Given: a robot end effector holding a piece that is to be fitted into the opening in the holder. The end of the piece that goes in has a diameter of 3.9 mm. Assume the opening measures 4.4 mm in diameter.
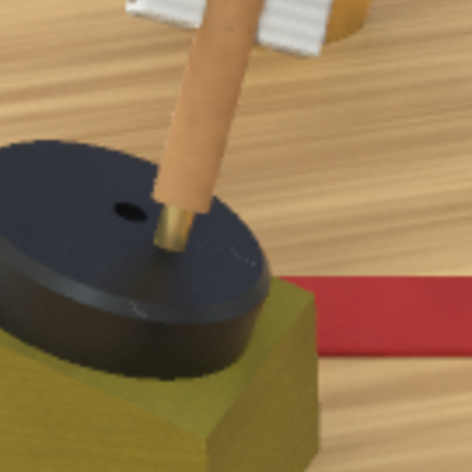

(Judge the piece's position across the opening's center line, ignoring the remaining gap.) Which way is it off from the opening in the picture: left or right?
Right
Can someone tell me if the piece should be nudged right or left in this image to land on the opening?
It should be nudged left.
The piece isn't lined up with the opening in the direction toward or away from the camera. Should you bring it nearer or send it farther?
Farther
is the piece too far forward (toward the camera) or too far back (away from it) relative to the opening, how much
too far forward, 7 mm
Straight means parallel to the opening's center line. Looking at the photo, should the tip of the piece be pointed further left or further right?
It should be pointed further left.
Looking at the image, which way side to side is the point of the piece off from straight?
Right
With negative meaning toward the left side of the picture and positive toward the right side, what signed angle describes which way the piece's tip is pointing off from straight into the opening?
+4.4°
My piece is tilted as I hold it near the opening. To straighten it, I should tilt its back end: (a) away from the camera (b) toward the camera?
b
